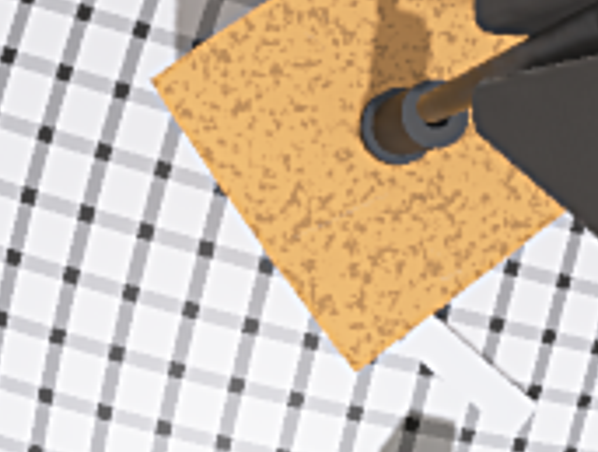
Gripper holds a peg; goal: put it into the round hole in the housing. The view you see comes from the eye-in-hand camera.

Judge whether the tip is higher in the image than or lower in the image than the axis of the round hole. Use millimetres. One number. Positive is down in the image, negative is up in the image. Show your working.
Tip at (431, 107), round hole at (436, 113)
Gap along the axis ≈ 11.8 mm
Pushed straight in, it lands at (415, 113)
Its miss has a component of 0.6 px down in the image
Scale that way ≈ 5.5 px/mm
Offset = 0.6 / 5.5 = 0.1 mm
Answer: 0.1

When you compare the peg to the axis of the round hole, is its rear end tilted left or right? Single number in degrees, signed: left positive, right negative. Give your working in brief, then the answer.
Tip at (431, 107)
50 mm back along its center line: (552, 50)
If it were straight, that would be at (543, 65)
The difference has a component of 9.9 px right
At about 8.34 px/mm, that's 9.9 / 8.34 = 1.2 mm
Its rear end leans asin(1.2 / 50) = 1° that way, so its tip points left
Answer: -1

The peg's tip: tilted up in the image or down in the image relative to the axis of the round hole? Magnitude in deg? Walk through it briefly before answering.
Tip at (431, 107)
50 mm back along its center line: (552, 50)
If it were straight, that would be at (543, 65)
The difference has a component of 16.1 px up in the image
At about 8.88 px/mm, that's 16.1 / 8.88 = 1.8 mm
Its rear end leans asin(1.8 / 50) = 2° that way, so its tip points down in the image
Answer: 2° down

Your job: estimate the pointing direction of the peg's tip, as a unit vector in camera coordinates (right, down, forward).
[-0.35, 0.05, 0.93]

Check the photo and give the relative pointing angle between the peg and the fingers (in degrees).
7
